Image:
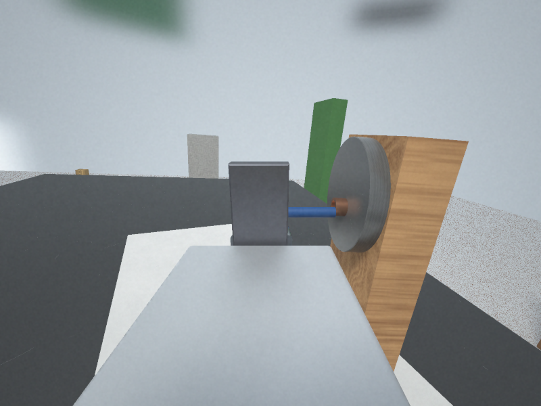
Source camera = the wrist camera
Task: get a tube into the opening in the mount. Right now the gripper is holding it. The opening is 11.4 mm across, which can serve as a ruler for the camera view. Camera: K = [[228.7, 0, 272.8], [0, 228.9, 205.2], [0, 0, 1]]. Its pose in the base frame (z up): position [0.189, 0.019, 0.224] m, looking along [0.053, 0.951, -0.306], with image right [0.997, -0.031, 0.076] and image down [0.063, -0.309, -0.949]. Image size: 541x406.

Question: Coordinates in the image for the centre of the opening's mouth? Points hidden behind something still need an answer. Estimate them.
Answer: (333, 206)
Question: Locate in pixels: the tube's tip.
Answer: (334, 212)
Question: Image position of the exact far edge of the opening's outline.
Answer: (331, 206)
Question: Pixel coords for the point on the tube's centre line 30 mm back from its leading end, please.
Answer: (299, 212)
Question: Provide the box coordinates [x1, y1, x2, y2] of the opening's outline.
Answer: [331, 200, 335, 212]
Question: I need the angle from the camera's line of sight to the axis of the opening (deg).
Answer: 72°
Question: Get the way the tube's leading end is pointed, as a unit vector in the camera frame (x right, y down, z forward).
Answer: [1.00, 0.00, 0.00]
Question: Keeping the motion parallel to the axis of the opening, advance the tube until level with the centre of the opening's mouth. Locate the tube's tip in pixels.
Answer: (338, 212)
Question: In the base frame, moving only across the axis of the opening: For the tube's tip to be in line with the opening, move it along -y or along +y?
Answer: +y
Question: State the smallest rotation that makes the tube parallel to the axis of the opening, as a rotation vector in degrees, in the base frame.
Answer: [0, 4, 2]
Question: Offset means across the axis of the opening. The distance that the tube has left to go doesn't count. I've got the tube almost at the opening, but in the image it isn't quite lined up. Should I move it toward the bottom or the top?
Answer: top
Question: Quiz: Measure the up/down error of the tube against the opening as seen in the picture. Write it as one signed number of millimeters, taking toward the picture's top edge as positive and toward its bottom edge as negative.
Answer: -5.0 mm
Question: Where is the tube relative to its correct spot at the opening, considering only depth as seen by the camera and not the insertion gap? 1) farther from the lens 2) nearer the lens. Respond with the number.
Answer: 2
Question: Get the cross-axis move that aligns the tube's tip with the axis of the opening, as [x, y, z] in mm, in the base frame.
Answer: [0.0, 15.4, 0.3]
